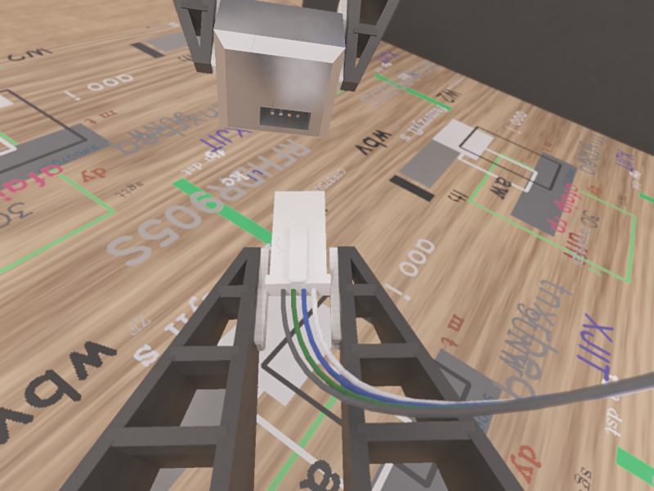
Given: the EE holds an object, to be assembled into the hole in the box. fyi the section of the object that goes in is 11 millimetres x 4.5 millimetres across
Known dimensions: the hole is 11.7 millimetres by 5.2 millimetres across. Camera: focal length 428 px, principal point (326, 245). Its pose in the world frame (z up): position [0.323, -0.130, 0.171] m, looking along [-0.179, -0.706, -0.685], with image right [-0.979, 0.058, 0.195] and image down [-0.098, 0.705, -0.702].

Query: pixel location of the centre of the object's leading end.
(300, 197)

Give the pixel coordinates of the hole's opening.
(284, 118)

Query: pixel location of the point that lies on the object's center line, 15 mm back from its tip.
(299, 252)

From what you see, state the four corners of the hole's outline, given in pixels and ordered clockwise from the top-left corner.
(259, 106), (311, 112), (308, 130), (259, 124)

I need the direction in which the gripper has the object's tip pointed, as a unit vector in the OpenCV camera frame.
[-0.02, -0.82, 0.57]

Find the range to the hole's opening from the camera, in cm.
10.5 cm

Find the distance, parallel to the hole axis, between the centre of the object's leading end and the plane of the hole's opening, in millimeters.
17.0 mm

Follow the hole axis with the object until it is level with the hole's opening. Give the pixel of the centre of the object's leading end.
(301, 145)

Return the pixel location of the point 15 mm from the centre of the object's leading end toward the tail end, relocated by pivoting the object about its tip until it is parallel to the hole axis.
(299, 252)

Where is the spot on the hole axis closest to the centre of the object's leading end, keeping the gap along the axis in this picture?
(282, 171)

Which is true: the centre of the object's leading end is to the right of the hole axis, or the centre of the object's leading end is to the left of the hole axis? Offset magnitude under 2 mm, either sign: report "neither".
Right

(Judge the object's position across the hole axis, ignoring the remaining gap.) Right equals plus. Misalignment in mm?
4.1 mm

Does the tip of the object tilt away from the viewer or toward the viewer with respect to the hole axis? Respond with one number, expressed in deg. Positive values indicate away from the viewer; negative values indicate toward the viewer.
0.0

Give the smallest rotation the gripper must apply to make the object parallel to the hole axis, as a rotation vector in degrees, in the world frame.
[0, 0, 0]

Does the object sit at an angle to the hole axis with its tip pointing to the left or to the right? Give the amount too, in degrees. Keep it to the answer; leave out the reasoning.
0.0 degrees

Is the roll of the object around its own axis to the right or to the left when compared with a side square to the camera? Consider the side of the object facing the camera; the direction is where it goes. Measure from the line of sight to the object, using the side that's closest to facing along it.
Left

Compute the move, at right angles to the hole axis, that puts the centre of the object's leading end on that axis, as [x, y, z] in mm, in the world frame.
[5.0, 1.4, 7.2]

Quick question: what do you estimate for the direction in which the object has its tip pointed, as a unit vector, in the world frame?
[0.00, -0.98, 0.19]

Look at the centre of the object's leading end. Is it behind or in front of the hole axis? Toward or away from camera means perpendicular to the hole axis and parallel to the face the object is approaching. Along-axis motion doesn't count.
Behind

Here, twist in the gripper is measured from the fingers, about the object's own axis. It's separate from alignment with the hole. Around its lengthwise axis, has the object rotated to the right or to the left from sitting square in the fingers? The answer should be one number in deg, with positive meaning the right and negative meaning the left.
0.0

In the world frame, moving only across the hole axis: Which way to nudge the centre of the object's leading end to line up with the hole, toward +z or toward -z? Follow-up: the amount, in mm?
7.2 mm +z

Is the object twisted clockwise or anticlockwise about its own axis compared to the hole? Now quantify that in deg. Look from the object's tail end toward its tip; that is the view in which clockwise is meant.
8.2 degrees anticlockwise

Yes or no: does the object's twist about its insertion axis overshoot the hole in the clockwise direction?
No
